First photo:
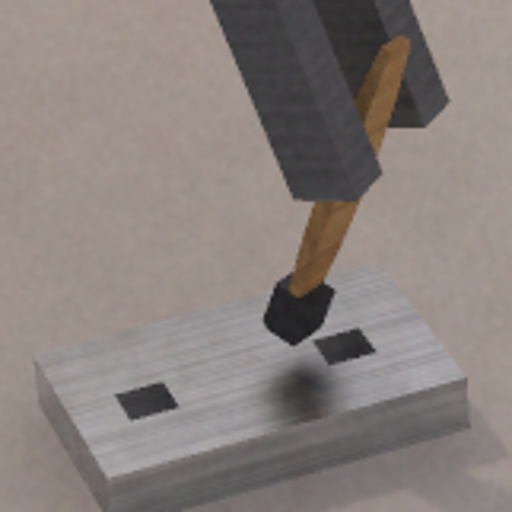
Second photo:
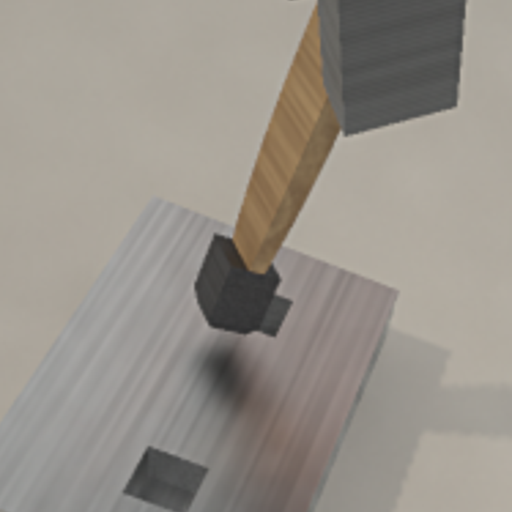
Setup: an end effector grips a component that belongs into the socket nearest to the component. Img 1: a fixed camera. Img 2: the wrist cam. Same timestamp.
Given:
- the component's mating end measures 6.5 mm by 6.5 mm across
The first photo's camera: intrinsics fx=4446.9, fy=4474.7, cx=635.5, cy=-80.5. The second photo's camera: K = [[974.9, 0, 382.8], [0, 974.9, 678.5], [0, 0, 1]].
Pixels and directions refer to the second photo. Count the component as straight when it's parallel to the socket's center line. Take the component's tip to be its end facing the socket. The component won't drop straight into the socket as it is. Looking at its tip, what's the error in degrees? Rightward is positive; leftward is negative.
-15.7°

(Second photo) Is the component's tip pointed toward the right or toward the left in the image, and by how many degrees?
Toward the left, 15.7°

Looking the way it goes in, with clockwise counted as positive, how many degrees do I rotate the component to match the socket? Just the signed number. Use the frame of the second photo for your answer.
+35.8

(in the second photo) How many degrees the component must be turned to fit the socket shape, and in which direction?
35.8° clockwise

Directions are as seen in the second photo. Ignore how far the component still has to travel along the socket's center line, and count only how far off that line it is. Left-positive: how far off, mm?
4.2 mm

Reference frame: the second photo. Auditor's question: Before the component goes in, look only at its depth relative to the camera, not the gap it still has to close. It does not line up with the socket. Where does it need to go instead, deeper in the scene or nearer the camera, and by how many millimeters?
Deeper in the scene, 6.5 mm

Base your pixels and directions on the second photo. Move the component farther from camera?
Yes

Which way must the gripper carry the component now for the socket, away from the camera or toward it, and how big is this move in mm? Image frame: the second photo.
Away from the camera, 6.5 mm.

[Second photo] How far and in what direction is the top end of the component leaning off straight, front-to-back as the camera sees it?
14.9° away from the camera

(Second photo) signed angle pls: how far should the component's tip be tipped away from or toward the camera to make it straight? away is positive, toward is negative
+14.9°

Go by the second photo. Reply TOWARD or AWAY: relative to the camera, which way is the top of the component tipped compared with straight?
AWAY
